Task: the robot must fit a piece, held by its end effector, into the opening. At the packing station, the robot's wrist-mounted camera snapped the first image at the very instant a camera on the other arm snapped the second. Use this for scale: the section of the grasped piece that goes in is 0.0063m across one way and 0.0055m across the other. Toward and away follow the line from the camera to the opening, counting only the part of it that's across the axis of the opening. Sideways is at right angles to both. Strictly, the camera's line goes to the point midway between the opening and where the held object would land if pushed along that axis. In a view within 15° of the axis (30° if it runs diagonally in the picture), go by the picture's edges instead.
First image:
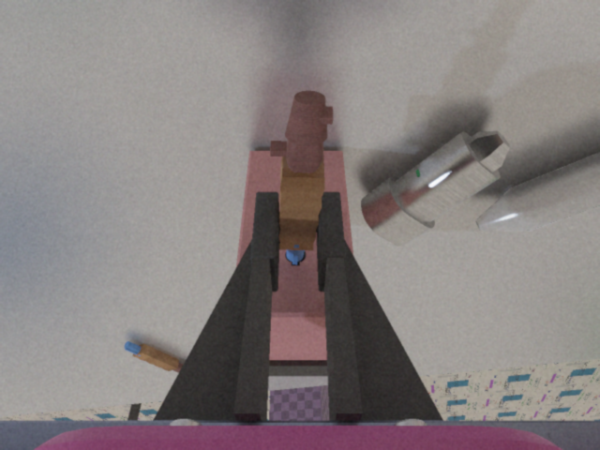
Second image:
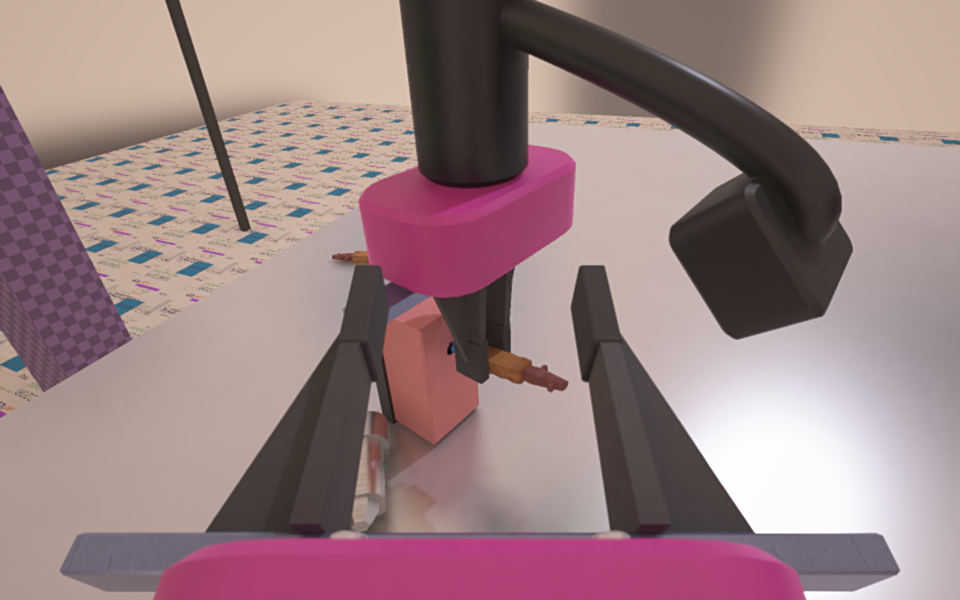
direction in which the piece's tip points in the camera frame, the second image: [-0.72, -0.18, 0.68]
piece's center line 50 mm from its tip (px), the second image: (535, 375)

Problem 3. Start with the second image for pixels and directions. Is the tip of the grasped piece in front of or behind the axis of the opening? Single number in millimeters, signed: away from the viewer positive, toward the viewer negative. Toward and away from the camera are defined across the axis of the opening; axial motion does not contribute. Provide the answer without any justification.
-1

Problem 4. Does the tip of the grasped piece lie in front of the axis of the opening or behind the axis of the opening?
in front
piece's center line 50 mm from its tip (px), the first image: (304, 150)
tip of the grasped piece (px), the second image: (455, 347)
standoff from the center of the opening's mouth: 3 mm

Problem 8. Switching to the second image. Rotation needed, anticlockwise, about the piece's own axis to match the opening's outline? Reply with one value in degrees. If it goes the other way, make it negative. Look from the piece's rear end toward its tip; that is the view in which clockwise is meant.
0
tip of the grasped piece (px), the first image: (294, 254)
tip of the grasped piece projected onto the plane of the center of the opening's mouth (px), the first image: (294, 259)

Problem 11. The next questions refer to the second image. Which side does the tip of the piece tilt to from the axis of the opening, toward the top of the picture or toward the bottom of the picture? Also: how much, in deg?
down, 5 deg
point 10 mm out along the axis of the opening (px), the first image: (295, 235)
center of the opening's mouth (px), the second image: (451, 349)

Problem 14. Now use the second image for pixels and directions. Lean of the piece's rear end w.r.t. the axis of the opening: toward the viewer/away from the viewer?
toward

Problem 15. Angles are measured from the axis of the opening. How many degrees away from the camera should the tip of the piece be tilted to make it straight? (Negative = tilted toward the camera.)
-10°
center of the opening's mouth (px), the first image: (295, 254)
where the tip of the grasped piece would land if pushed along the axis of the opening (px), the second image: (451, 345)
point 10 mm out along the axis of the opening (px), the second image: (466, 356)

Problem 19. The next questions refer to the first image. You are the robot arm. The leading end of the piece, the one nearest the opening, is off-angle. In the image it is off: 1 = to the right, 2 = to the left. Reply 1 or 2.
2

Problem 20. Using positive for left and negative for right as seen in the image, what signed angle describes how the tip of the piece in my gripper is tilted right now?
3°
